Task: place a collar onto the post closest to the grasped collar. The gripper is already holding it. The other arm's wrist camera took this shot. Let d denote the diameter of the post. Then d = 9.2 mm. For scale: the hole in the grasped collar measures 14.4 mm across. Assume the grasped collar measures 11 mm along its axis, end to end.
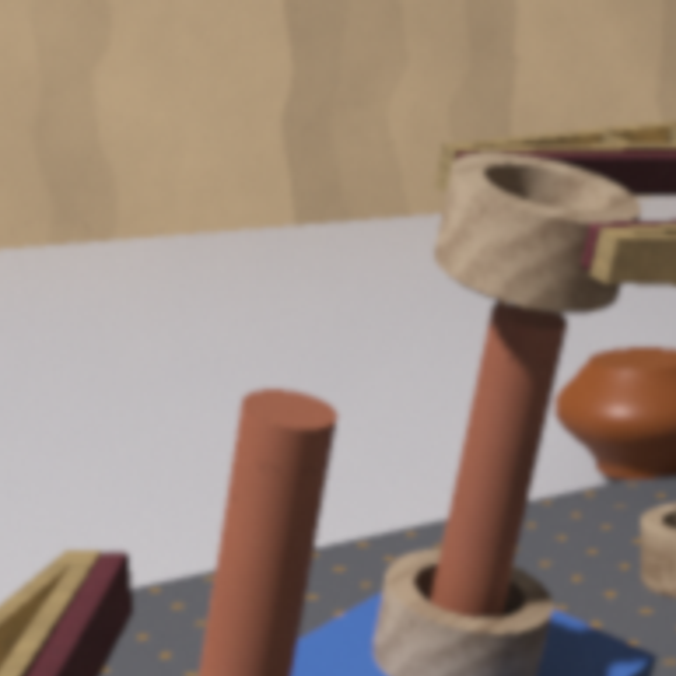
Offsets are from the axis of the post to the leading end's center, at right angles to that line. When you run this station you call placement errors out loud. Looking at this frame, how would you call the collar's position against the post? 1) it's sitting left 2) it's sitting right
1

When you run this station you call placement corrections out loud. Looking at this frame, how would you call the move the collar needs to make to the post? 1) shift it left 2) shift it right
2

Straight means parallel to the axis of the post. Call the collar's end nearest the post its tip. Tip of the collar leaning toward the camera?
No

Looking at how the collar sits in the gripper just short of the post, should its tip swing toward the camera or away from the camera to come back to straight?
Its tip should swing 2° toward the camera.

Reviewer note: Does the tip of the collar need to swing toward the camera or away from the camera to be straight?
The tip needs to swing 2° toward the camera.

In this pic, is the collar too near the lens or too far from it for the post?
Too near

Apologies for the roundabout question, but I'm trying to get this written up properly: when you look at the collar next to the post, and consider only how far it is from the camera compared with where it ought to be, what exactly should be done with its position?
Move it farther from the camera

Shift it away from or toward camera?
Away
